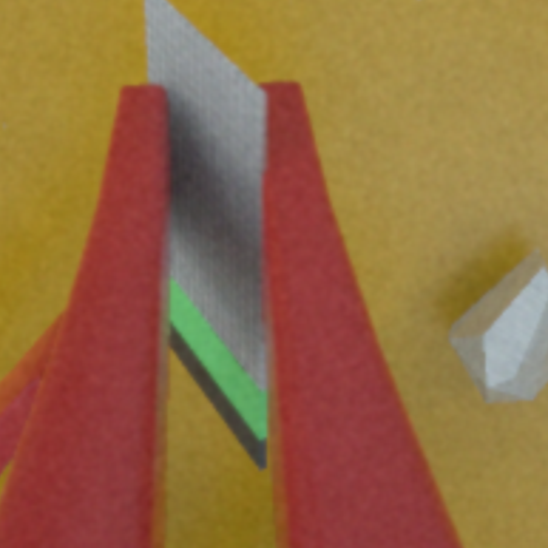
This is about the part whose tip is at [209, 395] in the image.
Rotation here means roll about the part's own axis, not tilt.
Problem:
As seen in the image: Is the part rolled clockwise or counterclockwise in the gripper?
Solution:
counterclockwise
